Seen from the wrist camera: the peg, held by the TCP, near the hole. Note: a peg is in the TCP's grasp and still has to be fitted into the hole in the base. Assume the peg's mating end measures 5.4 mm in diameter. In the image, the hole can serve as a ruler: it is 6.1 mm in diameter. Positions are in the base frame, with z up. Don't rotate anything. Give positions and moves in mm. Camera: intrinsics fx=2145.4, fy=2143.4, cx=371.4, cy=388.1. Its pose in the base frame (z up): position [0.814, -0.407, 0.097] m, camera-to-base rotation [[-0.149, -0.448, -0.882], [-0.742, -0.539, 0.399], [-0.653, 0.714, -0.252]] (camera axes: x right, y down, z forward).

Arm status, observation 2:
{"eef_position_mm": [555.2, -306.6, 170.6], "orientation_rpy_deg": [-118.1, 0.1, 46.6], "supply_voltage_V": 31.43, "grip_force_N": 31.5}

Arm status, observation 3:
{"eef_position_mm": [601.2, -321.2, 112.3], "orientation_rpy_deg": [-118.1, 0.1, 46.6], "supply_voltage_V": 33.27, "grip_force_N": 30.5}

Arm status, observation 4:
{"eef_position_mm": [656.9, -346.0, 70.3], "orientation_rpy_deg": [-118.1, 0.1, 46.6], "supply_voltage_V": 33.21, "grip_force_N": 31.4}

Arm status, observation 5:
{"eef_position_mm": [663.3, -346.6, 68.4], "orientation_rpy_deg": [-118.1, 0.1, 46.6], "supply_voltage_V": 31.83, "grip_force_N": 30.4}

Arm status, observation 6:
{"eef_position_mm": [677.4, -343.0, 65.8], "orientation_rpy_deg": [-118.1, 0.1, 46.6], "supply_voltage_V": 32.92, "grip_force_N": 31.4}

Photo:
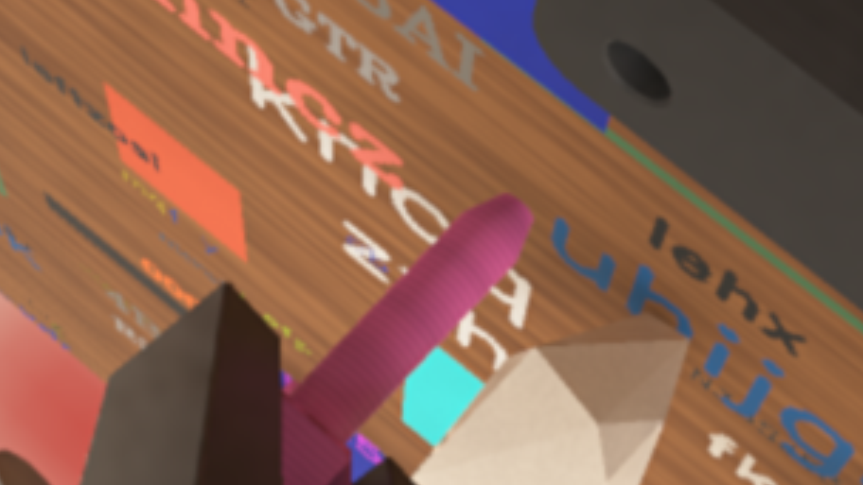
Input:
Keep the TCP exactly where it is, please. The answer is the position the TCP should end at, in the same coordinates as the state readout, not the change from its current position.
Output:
[677.4, -343.0, 65.8]
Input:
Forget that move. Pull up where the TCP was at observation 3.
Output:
[601.2, -321.2, 112.3]
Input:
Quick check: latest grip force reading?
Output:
31.4 N
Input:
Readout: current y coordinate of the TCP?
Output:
-343.0 mm
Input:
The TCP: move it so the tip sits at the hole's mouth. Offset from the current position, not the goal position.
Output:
[-0.4, 0.4, -14.4]
